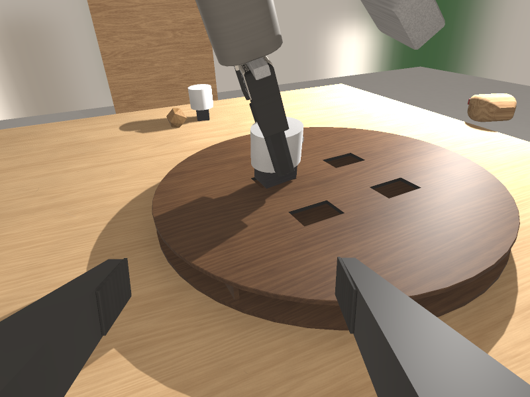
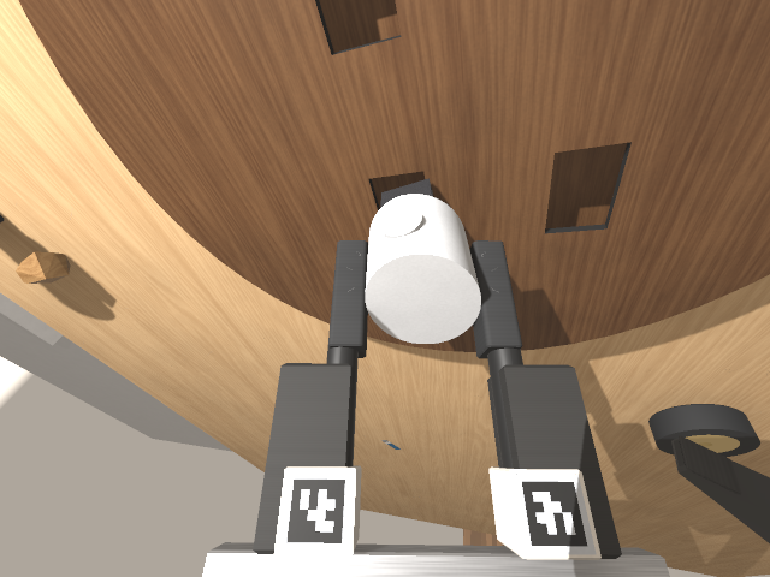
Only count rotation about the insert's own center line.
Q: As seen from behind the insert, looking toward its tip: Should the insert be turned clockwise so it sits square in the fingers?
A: yes
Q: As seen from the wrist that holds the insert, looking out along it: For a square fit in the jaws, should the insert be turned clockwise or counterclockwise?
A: clockwise
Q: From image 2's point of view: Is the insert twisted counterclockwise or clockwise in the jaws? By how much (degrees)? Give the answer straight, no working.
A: counterclockwise, 19 deg
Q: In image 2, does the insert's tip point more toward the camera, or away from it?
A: away
